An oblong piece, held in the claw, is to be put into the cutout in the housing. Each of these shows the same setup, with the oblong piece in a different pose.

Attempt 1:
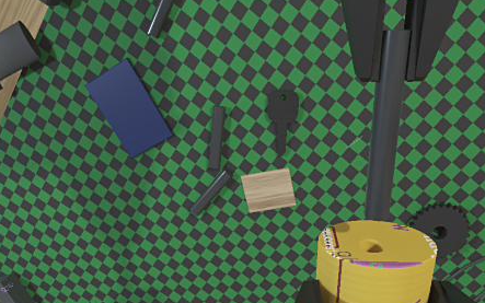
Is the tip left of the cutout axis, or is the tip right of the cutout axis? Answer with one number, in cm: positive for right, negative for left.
+0.03
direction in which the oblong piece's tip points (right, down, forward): [0.01, 0.88, 0.47]

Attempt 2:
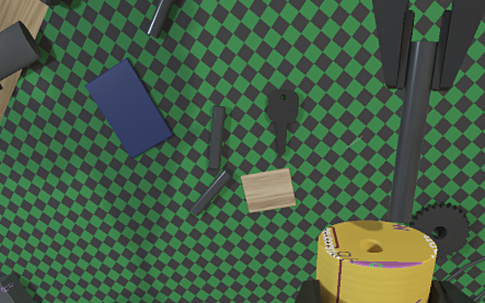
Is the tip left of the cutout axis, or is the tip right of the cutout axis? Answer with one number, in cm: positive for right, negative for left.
+0.63
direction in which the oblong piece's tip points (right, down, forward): [-0.01, 0.89, 0.45]

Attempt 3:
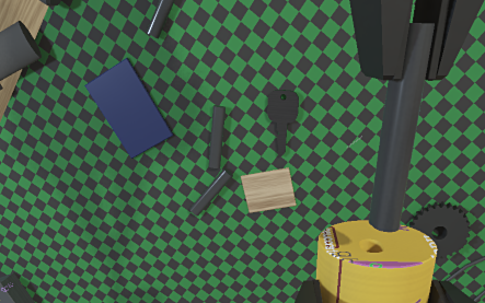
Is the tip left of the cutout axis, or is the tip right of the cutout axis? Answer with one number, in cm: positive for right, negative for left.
+0.23
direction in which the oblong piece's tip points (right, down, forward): [-0.03, 0.89, 0.46]

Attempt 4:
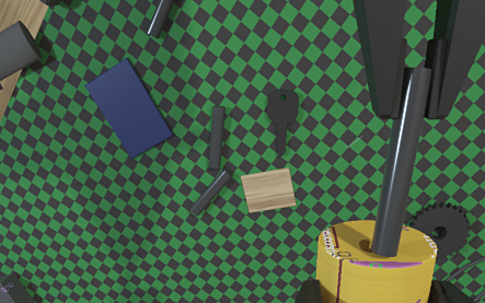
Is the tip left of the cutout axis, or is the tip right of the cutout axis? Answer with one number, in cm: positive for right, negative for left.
+0.33
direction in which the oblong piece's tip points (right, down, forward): [-0.10, 0.94, 0.32]

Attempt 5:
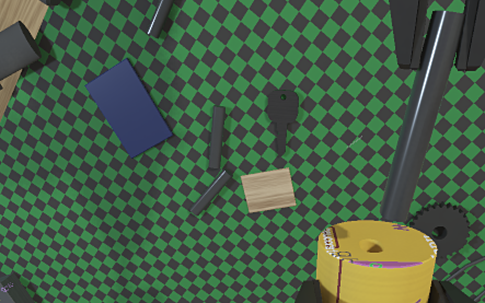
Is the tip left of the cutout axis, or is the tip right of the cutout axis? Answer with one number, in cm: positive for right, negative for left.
+0.42
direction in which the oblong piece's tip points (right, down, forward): [-0.14, 0.88, 0.45]

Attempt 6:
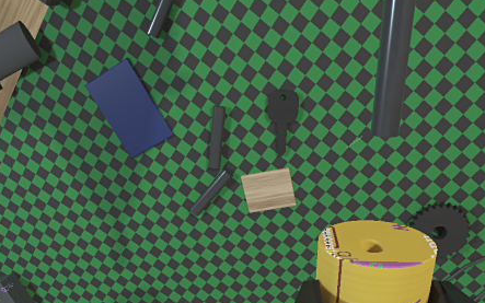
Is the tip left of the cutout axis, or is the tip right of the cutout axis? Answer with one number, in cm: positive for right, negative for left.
0.00
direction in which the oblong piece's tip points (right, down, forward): [0.00, 0.89, 0.45]

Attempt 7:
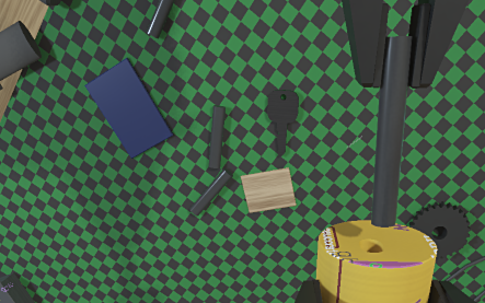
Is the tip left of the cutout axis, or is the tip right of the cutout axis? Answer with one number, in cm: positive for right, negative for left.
+0.23
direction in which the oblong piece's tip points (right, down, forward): [0.03, 0.91, 0.42]

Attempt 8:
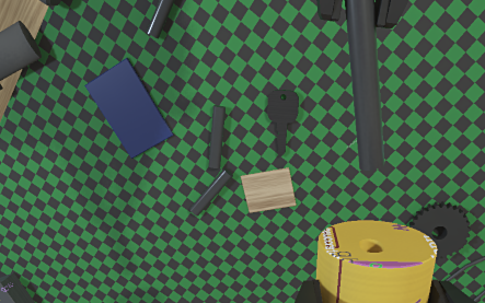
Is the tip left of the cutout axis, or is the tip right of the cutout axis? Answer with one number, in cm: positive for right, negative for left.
-0.21
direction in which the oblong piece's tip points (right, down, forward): [0.17, 0.89, 0.43]
